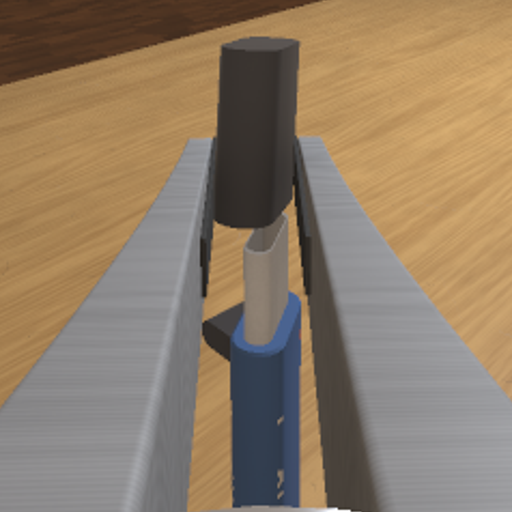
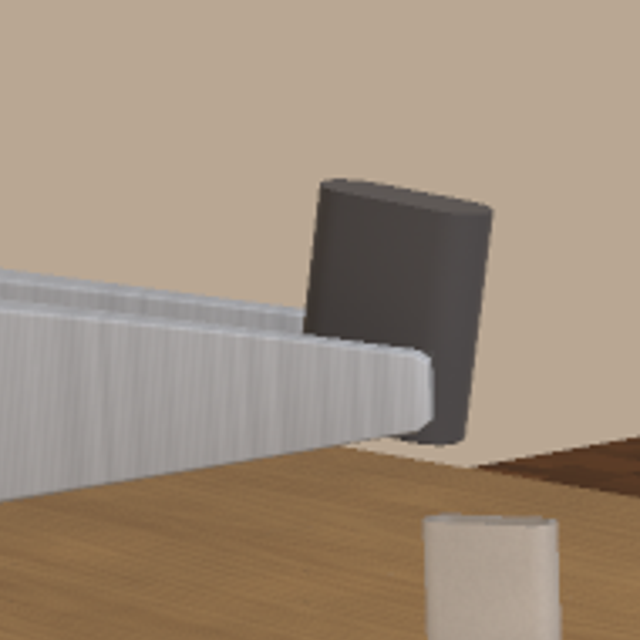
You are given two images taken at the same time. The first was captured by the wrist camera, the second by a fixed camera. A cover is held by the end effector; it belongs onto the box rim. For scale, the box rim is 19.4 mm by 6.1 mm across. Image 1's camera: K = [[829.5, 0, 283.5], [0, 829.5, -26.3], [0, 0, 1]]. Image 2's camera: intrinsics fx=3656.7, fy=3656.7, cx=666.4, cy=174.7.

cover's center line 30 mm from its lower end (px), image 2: (404, 213)
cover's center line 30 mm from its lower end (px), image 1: (261, 55)
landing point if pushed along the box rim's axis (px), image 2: (382, 518)
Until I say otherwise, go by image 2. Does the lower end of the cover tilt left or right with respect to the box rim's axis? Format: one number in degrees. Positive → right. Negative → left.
-9
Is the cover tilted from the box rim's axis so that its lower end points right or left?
left
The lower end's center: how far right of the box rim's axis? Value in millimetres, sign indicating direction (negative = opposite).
-14.8
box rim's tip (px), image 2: (489, 520)
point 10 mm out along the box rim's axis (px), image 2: (487, 448)
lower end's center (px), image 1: (254, 208)
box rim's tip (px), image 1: (266, 231)
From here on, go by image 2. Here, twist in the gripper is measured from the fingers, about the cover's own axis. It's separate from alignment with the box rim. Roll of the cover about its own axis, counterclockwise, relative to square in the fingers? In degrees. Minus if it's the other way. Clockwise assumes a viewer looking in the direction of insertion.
-16
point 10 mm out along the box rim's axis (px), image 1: (266, 188)
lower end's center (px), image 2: (378, 425)
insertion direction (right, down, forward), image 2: [0.03, 0.99, 0.10]
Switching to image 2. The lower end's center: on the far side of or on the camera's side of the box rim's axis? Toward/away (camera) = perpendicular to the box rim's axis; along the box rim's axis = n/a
far side
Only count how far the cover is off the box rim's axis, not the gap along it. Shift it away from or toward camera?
Toward
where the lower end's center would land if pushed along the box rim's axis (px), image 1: (254, 270)
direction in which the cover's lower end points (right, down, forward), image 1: [-0.05, 1.00, 0.03]
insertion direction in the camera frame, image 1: [0.00, 0.98, 0.19]
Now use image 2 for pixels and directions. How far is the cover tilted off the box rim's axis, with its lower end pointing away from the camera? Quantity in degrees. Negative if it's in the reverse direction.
4
